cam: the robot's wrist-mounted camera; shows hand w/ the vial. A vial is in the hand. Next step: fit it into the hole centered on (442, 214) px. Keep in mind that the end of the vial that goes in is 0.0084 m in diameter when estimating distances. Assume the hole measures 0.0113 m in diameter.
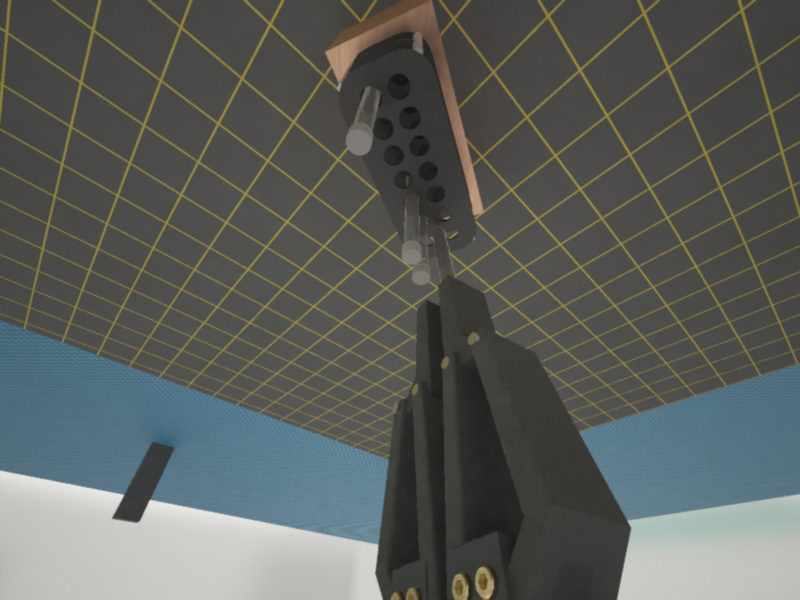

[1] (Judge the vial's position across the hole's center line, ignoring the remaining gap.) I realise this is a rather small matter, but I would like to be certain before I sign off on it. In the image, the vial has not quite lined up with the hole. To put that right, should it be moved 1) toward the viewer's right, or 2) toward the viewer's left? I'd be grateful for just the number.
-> 1
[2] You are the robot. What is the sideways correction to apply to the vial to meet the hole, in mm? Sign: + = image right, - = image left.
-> +4 mm
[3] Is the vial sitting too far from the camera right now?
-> Yes
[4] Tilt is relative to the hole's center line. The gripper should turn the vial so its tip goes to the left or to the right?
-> So the tip goes to the right.
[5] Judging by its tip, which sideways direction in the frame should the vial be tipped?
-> Right
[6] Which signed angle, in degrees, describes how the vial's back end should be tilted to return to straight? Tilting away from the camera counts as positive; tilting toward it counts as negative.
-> +3°
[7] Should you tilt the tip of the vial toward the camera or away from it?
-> toward
